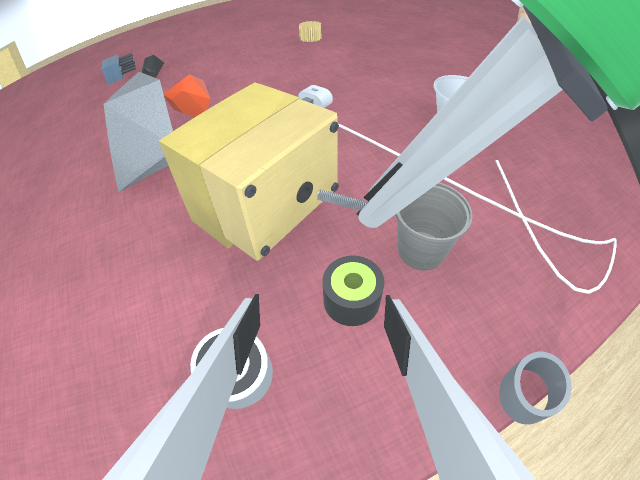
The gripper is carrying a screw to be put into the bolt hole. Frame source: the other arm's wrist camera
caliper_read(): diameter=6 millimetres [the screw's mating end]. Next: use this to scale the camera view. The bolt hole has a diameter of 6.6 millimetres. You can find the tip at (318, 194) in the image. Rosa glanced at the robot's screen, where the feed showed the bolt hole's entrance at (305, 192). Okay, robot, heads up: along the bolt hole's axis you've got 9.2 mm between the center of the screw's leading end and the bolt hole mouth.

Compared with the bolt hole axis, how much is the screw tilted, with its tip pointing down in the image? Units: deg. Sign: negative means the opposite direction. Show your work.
Tip at (318, 194)
20 mm back along its center line: (355, 203)
If it were straight, that would be at (349, 211)
The difference has a component of 9.2 px up in the image
At about 1.97 px/mm, that's 9.2 / 1.97 = 4.7 mm
Its tail end leans asin(4.7 / 20) = 14° that way, so its tip points down in the image
So: 14
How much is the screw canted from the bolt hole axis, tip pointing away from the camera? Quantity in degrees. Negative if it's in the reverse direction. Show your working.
Tip at (318, 194)
20 mm back along its center line: (355, 203)
If it were straight, that would be at (349, 211)
The difference has a component of 2.9 px away from the camera
At about 0.75 px/mm, that's 2.9 / 0.75 = 3.9 mm
Its tail end leans asin(3.9 / 20) = 11° that way, so its tip points towards the camera
So: -11
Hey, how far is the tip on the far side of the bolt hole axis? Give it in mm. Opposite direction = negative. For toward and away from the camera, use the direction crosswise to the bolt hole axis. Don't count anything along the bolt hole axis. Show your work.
Tip at (318, 194), bolt hole at (305, 192)
Gap along the axis ≈ 9.2 mm
Pushed straight in, it lands at (305, 187)
Its miss has a component of 2.8 px towards the camera
Scale that way ≈ 0.93 px/mm
Offset = 2.8 / 0.93 = 3.0 mm
So: -3.0
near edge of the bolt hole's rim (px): (303, 191)
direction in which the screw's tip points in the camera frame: [-0.93, -0.27, 0.24]
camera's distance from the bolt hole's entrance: 19.9 cm
